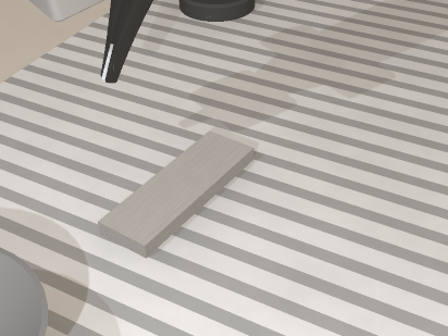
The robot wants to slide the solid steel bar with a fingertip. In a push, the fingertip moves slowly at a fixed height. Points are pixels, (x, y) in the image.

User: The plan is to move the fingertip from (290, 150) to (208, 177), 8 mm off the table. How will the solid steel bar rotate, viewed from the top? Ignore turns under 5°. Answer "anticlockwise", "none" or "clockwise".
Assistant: anticlockwise
